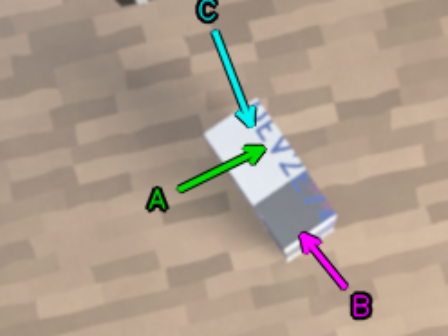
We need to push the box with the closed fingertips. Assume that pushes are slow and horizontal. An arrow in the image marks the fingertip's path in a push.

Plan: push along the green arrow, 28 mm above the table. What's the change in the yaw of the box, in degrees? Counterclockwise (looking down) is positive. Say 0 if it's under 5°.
-43
